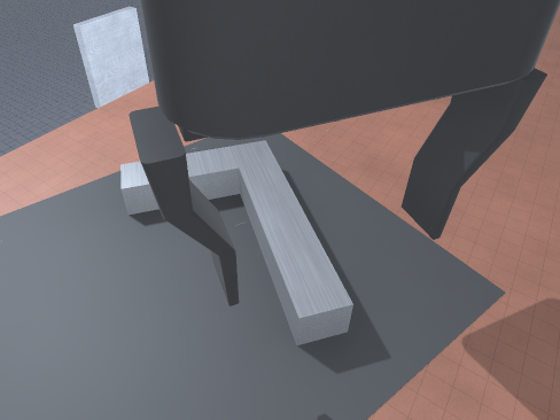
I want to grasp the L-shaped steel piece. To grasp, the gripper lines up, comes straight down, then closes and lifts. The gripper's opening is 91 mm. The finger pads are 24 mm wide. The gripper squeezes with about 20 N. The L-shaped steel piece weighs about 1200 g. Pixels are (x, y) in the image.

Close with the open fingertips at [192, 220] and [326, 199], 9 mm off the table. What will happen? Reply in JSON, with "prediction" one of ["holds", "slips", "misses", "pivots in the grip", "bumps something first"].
{"prediction": "holds"}
